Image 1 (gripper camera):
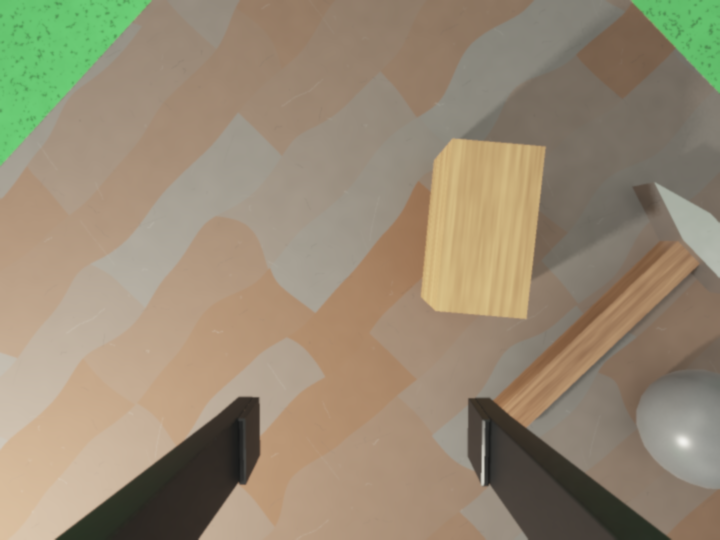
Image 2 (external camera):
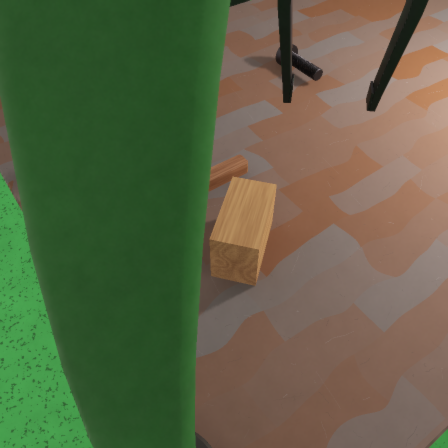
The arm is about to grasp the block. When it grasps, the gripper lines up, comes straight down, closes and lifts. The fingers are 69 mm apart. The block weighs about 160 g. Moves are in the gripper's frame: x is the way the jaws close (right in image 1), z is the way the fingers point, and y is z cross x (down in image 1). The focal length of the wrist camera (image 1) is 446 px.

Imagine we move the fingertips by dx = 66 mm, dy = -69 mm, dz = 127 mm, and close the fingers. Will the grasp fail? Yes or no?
No

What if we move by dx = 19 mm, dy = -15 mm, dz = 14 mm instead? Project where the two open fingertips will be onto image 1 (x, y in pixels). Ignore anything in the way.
(320, 369) and (511, 369)
